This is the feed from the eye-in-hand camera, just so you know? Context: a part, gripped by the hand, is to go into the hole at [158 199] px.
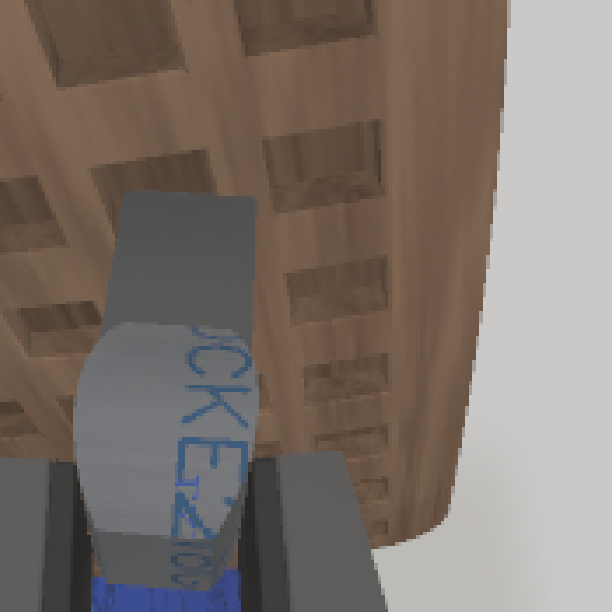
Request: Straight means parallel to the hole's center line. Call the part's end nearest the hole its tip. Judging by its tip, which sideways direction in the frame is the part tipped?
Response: Right
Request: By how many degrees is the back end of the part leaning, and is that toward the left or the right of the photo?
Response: 6.5°, toward the left.
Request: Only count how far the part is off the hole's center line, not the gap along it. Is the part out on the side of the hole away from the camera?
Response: No
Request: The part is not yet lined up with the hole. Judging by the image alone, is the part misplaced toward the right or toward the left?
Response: Toward the right
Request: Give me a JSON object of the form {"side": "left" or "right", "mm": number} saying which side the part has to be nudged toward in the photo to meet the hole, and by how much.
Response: {"side": "left", "mm": 3.6}
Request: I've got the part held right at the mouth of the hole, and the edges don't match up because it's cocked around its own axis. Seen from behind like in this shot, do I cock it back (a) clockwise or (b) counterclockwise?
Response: b
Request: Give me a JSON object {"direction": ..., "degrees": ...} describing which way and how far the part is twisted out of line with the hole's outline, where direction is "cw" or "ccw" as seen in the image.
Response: {"direction": "cw", "degrees": 11.1}
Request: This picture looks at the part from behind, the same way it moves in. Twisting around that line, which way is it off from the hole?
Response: Clockwise.
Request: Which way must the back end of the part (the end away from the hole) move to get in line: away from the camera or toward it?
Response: Away from the camera
